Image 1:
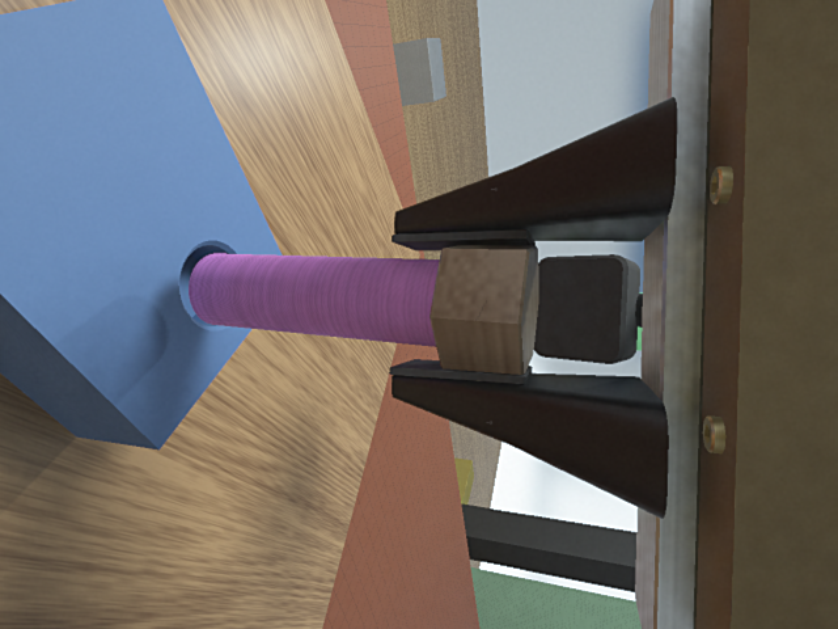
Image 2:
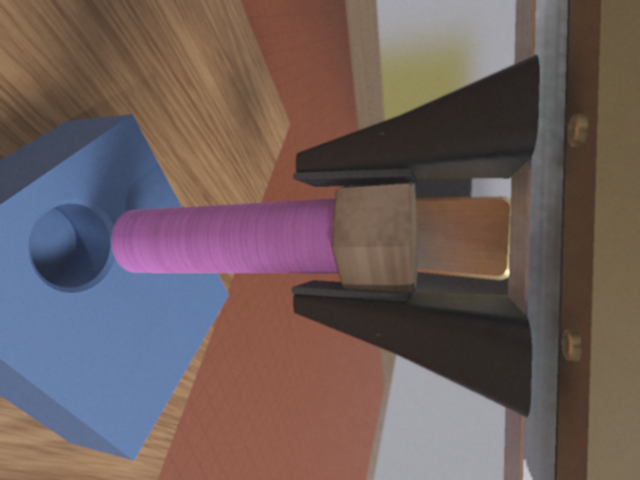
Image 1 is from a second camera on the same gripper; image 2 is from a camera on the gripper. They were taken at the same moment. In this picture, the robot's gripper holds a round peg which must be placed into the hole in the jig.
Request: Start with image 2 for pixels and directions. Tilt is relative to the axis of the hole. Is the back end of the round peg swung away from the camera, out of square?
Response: Yes
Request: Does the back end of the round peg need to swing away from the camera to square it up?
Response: No
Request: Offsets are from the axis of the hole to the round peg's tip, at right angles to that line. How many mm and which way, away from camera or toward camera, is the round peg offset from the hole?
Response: 10.3 mm away from the camera.
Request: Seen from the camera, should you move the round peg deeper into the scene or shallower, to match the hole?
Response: Shallower
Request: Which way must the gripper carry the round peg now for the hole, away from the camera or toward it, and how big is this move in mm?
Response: Toward the camera, 10.3 mm.
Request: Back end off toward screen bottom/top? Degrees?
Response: Toward screen top, 3°
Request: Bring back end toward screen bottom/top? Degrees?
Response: Toward screen bottom, 3°
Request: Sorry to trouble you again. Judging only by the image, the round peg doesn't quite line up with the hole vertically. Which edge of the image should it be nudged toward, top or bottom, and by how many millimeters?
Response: Bottom, 1.8 mm
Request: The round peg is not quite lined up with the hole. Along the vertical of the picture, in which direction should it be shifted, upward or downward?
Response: Downward
